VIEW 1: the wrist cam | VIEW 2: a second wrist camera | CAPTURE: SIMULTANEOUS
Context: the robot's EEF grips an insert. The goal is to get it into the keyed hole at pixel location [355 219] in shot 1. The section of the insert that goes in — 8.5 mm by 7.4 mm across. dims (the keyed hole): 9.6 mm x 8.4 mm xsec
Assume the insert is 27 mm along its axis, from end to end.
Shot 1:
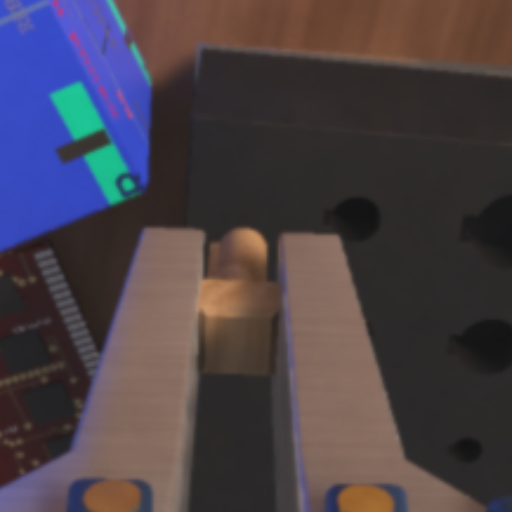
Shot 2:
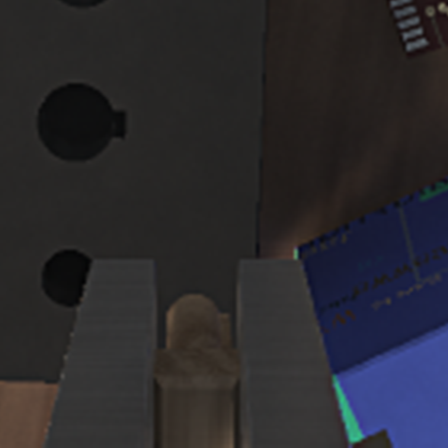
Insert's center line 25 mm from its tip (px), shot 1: (238, 337)
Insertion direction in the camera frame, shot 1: [-0.05, -0.43, 0.90]
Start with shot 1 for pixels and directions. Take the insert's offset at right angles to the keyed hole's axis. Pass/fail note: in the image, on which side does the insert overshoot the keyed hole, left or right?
Left
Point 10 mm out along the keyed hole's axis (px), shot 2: (62, 307)
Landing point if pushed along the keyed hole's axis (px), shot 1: (243, 213)
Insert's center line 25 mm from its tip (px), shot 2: (197, 416)
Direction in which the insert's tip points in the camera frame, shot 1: [-0.03, -0.43, 0.90]
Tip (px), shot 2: (193, 321)
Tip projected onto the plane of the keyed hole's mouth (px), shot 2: (193, 280)
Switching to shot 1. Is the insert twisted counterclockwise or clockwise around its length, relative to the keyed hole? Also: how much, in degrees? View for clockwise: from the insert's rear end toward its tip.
Counterclockwise, 2 degrees
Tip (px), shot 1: (242, 250)
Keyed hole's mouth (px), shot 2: (69, 278)
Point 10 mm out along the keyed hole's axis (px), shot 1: (361, 247)
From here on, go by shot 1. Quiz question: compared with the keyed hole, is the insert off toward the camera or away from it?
Toward it
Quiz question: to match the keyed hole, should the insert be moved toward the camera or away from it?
Away from it
